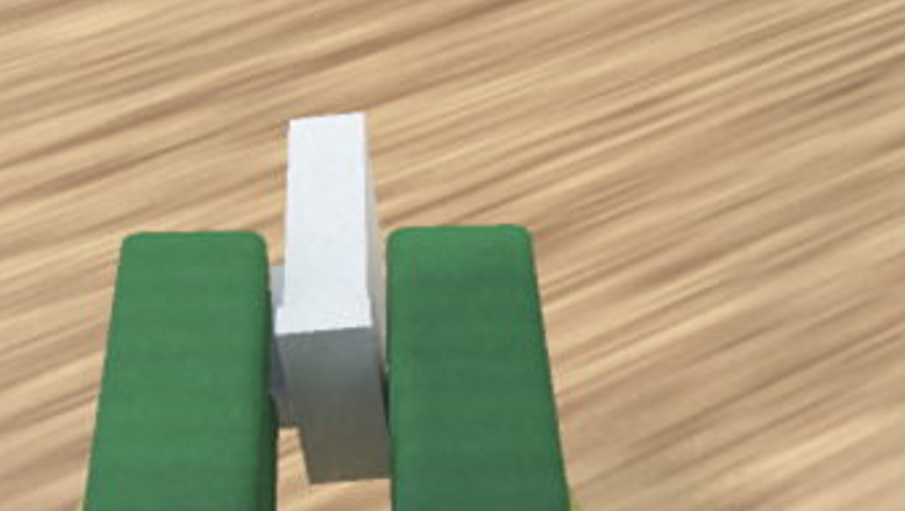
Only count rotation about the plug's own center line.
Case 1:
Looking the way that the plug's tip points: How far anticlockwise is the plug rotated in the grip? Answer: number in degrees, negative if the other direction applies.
5.9
